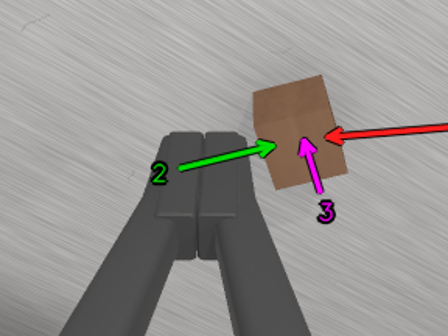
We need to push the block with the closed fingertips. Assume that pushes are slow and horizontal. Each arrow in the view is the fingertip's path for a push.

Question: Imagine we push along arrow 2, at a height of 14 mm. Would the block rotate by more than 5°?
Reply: No
